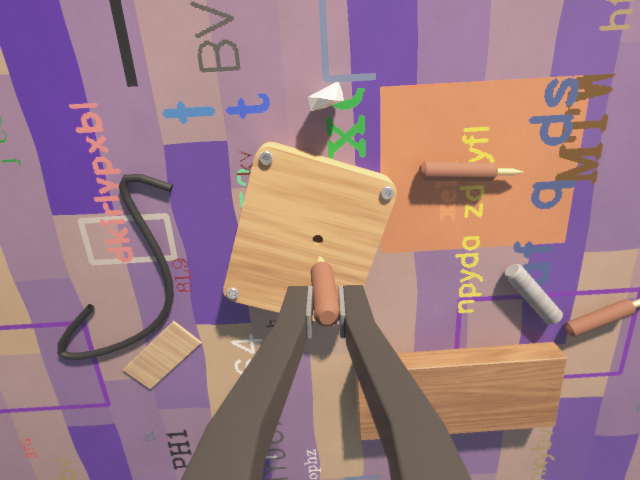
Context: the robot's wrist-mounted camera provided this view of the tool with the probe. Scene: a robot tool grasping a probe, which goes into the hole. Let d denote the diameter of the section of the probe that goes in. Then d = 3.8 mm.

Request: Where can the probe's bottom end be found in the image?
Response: [319, 256]
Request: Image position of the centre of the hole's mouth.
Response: [317, 239]
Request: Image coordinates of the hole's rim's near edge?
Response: [317, 234]
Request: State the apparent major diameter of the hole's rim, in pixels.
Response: 11
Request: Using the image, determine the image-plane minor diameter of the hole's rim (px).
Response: 10
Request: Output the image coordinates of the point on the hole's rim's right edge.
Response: [323, 239]
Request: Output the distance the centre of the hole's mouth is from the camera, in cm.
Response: 21.8 cm
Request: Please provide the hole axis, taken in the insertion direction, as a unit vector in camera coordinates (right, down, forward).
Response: [-0.03, -0.36, 0.93]
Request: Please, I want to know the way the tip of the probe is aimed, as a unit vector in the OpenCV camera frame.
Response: [-0.06, -0.35, 0.94]
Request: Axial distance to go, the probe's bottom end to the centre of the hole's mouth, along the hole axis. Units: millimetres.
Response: 21.5 mm
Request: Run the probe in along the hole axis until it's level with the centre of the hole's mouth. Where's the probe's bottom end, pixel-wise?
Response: [319, 240]
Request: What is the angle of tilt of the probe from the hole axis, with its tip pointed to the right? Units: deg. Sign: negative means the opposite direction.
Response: -2
